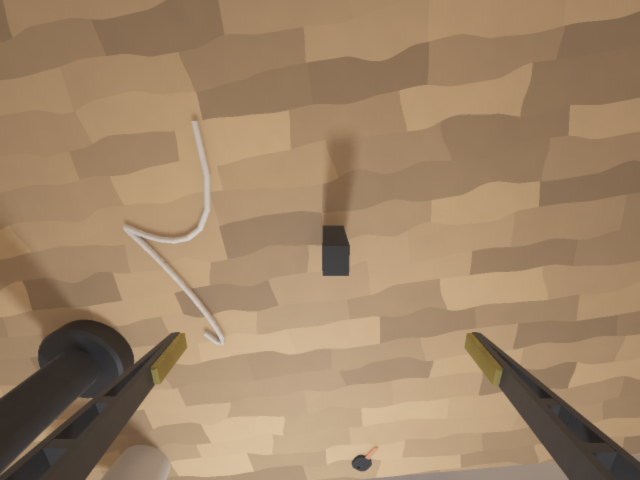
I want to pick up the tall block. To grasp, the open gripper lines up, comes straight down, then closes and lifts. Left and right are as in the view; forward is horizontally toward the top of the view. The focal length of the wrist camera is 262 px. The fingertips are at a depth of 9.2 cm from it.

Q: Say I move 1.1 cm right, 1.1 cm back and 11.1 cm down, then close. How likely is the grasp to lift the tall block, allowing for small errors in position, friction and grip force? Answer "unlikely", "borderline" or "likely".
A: likely

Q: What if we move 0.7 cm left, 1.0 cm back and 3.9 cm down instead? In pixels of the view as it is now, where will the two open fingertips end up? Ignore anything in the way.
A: (214, 306) and (407, 306)

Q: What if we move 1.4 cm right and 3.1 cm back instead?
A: (235, 408) and (489, 409)

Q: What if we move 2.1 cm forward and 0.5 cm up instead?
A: (170, 293) and (483, 292)
